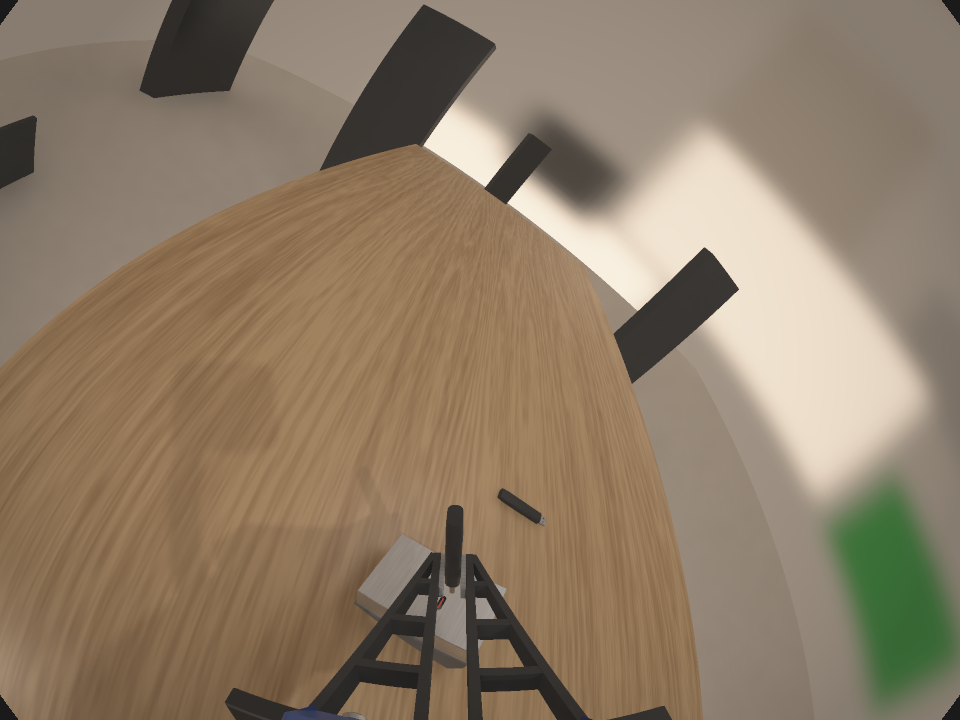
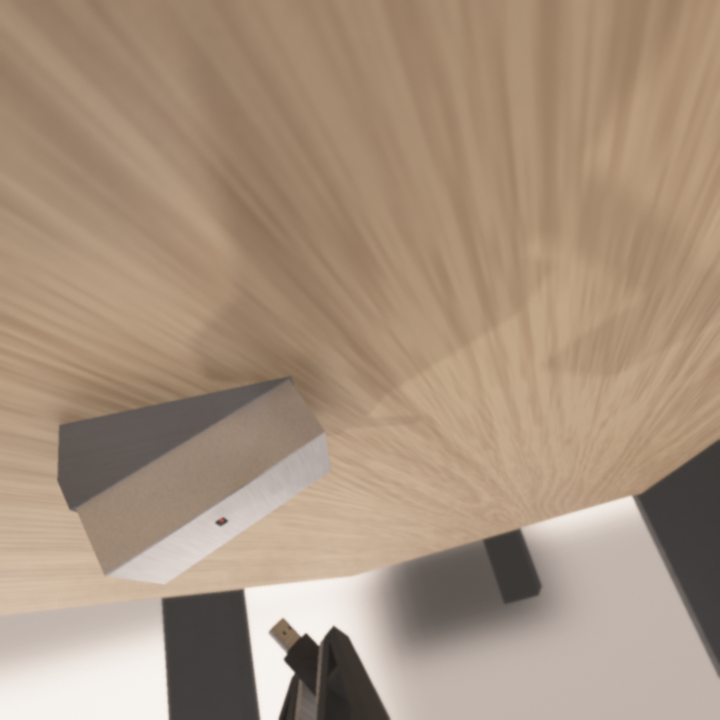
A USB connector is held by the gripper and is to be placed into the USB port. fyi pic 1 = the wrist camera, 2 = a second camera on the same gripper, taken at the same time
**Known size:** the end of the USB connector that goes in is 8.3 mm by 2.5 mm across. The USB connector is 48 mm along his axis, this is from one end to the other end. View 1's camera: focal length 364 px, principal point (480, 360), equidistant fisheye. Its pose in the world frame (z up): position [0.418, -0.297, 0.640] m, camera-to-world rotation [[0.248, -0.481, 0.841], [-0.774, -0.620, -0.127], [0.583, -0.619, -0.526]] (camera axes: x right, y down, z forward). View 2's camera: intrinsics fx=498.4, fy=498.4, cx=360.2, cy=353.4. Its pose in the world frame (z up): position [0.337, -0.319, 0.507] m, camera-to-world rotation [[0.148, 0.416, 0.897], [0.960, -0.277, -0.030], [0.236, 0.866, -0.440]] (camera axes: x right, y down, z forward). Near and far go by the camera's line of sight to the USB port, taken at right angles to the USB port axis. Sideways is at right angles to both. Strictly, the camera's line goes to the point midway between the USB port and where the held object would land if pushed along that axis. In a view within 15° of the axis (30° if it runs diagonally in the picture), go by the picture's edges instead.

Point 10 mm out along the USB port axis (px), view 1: (445, 596)
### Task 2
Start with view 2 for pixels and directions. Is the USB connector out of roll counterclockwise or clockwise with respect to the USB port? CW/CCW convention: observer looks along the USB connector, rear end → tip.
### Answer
Counterclockwise
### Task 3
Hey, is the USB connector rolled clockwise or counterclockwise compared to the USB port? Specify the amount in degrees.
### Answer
Counterclockwise, 23°
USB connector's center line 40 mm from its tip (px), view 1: (454, 529)
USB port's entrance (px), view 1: (440, 602)
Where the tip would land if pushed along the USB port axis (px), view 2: (218, 520)
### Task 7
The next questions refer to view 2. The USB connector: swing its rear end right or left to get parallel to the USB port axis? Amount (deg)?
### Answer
Left, 13°
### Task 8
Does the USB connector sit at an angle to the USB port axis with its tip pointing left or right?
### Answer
Left
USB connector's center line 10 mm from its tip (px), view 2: (302, 654)
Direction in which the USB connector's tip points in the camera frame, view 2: [-0.75, -0.60, 0.28]
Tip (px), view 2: (275, 624)
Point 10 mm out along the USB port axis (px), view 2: (238, 552)
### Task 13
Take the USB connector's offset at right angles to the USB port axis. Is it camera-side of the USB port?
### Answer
Yes.
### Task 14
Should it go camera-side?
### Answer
No.
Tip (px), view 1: (452, 585)
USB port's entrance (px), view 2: (221, 521)
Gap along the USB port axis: 3.19 cm
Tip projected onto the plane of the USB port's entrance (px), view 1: (437, 609)
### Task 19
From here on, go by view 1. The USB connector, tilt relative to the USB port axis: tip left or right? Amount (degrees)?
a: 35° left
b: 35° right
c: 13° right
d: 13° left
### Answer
c
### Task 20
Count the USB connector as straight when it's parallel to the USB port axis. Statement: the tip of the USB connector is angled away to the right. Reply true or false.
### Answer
true
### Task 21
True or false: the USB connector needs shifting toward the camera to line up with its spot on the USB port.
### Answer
False
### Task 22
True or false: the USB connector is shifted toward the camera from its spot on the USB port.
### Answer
True
